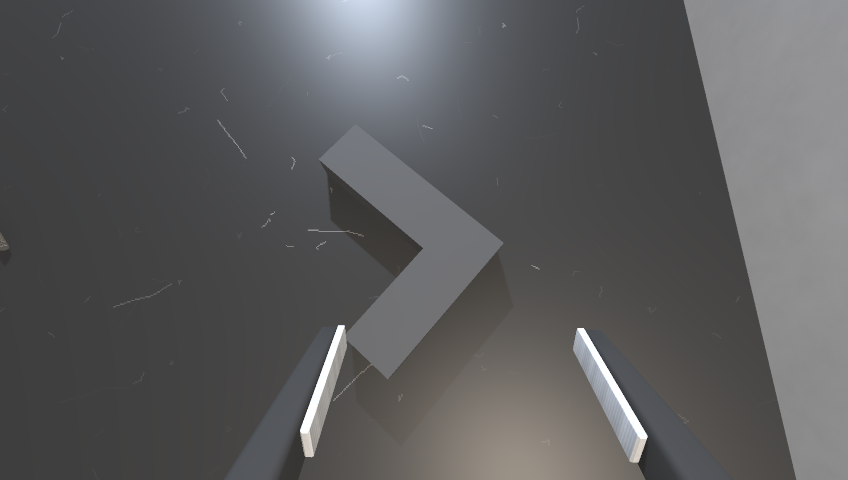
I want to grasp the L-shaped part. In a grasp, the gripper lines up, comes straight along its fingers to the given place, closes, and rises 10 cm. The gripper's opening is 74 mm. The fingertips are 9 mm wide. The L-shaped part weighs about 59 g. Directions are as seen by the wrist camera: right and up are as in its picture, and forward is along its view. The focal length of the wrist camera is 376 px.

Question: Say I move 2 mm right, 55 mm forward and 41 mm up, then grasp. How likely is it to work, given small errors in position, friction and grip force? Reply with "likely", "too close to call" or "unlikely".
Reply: unlikely
